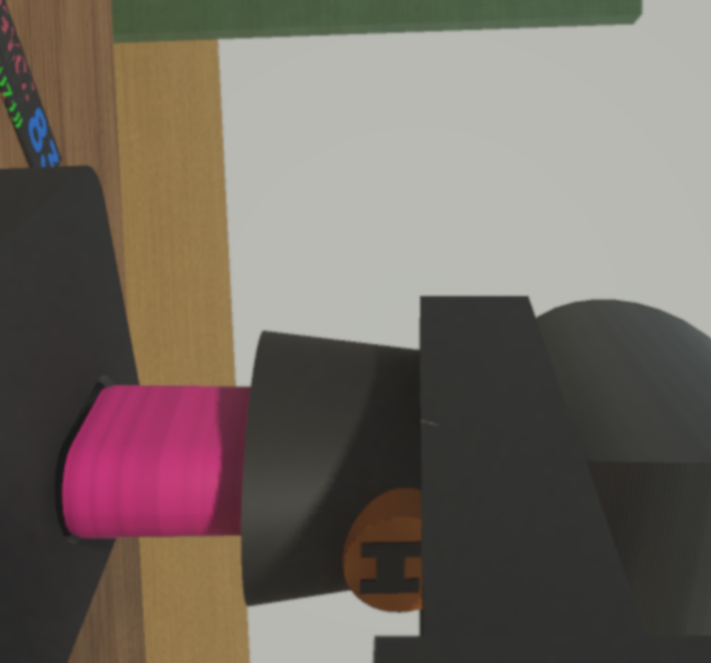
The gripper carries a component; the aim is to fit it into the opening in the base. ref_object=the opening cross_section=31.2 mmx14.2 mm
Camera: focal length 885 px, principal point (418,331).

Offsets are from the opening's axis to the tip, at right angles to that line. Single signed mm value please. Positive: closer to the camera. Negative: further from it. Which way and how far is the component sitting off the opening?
5.1
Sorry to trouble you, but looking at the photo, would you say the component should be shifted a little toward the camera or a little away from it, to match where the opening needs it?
away
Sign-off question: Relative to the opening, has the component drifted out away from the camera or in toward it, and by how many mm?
In toward the camera, 5.1 mm
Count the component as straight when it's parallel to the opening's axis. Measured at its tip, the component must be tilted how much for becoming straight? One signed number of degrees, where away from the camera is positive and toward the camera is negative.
+4°
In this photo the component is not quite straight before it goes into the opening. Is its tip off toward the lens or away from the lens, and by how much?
Toward the lens, 4°
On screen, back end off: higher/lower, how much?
Lower, 3°
